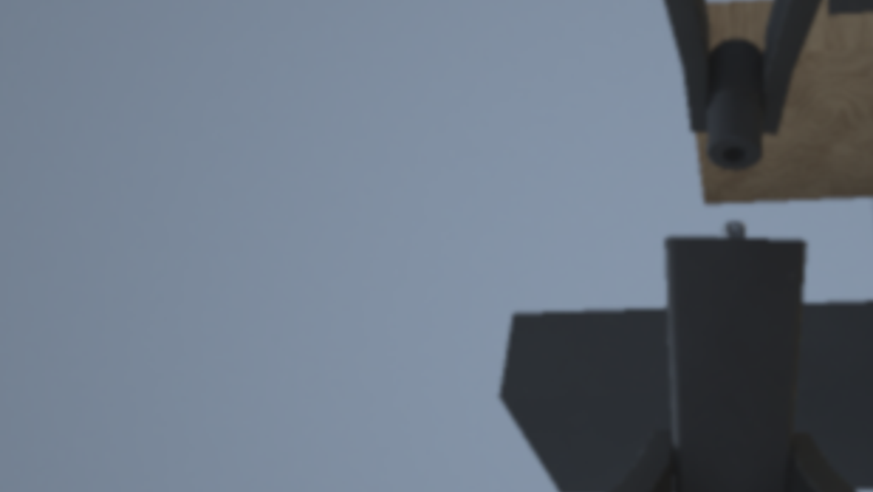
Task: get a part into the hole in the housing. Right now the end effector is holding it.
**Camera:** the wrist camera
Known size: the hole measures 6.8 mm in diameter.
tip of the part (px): [733, 226]
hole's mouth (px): [734, 155]
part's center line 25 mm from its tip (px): [732, 318]

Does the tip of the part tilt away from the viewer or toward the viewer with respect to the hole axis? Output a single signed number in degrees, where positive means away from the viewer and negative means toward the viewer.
0

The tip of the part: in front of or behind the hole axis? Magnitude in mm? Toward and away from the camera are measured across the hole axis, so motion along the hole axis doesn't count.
0.0 mm

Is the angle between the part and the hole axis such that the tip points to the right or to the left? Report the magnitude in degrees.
0 degrees
